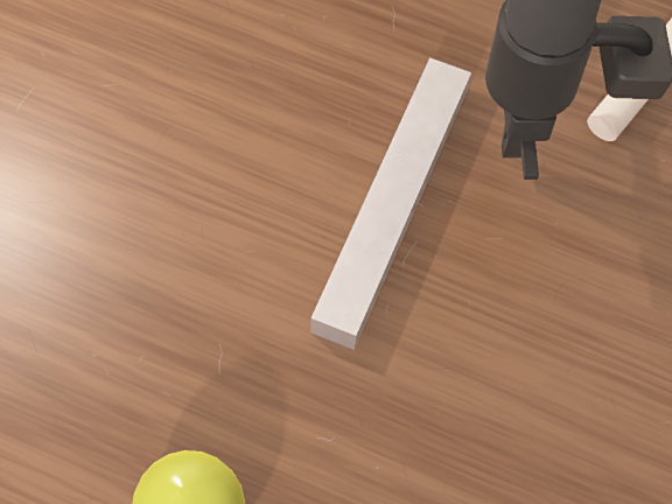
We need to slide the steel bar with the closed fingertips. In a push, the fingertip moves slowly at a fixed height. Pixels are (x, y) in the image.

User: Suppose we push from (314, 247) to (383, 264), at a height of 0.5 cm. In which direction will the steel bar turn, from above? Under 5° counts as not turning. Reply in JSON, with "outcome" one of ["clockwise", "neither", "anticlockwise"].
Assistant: {"outcome": "anticlockwise"}
